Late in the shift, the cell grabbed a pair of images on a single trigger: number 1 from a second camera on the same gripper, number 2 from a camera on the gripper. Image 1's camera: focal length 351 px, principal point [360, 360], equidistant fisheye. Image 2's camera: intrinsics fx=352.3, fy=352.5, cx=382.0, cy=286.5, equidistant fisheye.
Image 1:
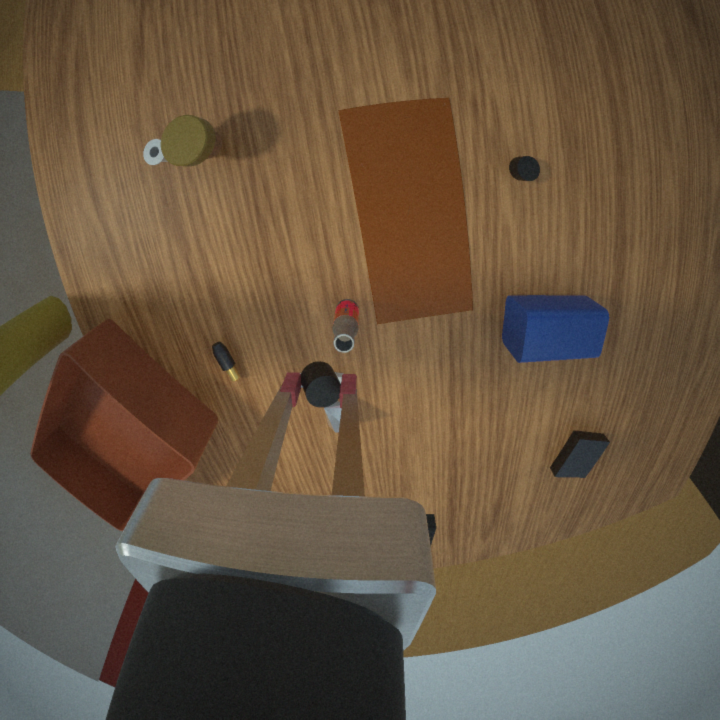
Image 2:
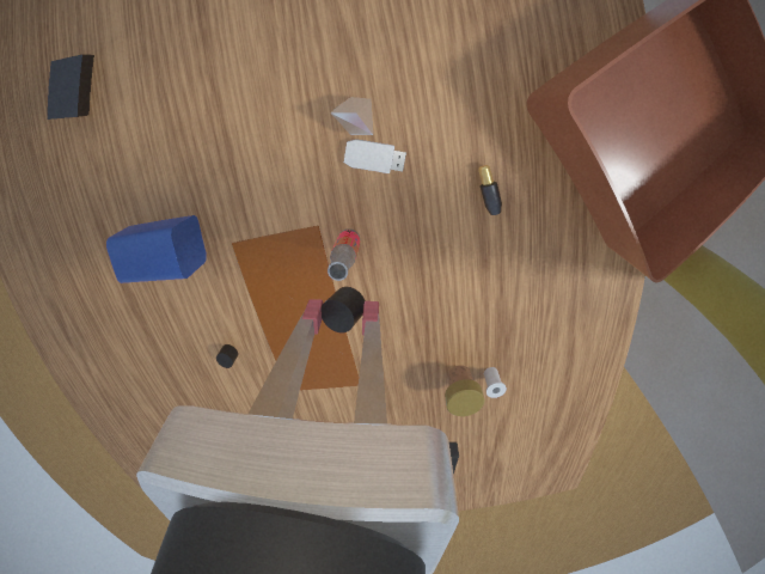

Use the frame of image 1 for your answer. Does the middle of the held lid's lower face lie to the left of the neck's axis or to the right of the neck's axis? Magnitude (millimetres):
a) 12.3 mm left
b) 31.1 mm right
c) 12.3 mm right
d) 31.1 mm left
a
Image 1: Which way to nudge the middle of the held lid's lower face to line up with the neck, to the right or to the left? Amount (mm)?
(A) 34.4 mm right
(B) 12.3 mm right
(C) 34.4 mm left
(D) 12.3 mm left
B
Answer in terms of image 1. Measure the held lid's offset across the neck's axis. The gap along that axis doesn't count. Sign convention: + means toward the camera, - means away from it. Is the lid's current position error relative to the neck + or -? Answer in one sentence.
The error is -.
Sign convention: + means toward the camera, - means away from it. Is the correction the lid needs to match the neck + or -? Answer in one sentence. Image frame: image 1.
The correction is +.
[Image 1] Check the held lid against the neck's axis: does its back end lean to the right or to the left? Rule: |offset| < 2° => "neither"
right
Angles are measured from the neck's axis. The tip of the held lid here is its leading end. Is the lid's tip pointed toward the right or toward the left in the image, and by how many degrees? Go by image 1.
Toward the left, 19°
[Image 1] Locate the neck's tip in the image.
[343, 343]
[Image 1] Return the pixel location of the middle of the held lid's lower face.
[317, 376]
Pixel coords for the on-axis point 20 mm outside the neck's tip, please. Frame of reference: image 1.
[342, 358]
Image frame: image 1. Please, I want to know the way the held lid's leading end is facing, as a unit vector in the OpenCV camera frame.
[-0.33, -0.46, 0.83]
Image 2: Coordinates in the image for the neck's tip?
[337, 271]
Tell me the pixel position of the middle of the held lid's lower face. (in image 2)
[350, 302]
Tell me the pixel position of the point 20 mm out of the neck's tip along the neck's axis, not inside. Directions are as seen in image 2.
[332, 286]
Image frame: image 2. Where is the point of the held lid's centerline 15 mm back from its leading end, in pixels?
[337, 316]
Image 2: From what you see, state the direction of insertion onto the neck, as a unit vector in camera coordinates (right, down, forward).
[0.03, -0.46, 0.89]
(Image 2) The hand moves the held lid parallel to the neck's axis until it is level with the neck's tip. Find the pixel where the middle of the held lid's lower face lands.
[357, 271]
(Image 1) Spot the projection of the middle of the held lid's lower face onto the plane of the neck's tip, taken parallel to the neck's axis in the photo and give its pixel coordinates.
[324, 344]
